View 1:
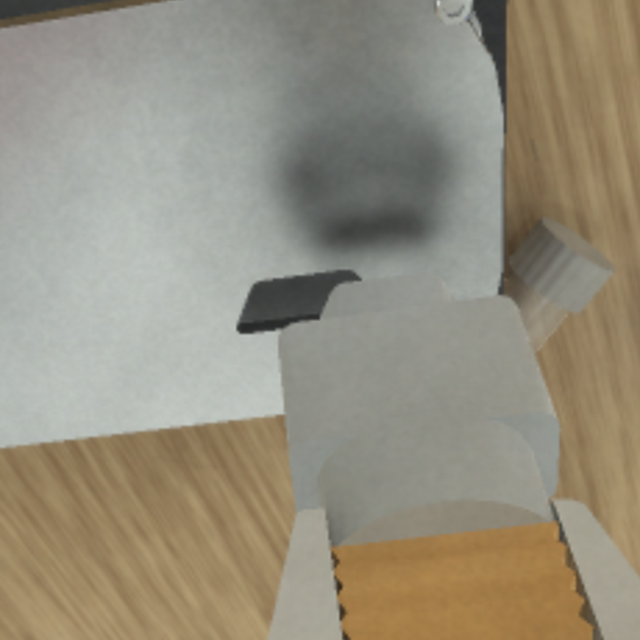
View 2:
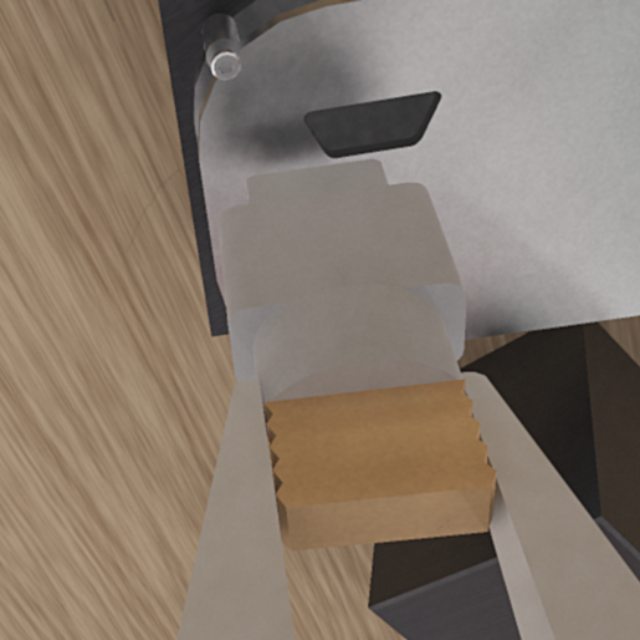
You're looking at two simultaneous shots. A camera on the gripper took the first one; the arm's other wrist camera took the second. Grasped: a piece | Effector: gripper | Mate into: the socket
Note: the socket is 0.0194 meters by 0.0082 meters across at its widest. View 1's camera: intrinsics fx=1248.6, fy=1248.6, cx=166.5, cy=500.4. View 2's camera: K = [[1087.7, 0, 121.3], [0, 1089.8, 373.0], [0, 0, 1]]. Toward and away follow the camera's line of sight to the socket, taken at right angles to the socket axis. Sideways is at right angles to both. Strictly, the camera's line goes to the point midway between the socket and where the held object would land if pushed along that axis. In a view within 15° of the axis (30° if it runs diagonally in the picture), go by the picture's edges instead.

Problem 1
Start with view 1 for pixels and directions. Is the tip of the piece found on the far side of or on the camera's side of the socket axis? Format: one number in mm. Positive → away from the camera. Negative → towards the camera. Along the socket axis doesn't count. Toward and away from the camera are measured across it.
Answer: -4
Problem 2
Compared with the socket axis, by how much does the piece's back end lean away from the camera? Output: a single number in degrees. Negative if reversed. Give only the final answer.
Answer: -2
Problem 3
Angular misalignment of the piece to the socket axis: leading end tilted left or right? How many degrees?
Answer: 1° left
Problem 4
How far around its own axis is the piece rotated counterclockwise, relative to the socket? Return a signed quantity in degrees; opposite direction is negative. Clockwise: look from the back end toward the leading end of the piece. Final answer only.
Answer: 0
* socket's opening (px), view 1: (306, 300)
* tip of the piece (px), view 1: (386, 302)
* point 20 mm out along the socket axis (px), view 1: (315, 397)
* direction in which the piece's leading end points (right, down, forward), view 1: [0.01, -0.67, 0.74]
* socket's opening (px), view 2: (372, 127)
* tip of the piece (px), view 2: (313, 189)
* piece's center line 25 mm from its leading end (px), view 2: (338, 299)
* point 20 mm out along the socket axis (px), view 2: (401, 200)
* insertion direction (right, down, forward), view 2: [-0.01, -0.64, 0.76]
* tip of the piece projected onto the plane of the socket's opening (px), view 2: (305, 161)
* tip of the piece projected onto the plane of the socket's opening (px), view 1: (380, 266)
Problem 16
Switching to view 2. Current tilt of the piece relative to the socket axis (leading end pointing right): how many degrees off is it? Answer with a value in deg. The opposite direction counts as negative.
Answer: 2
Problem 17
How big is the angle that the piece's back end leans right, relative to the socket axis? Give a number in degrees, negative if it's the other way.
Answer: -2
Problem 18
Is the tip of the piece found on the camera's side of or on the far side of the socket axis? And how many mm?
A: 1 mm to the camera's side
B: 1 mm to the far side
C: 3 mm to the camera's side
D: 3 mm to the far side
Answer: B
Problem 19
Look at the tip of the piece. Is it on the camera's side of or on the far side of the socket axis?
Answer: far side
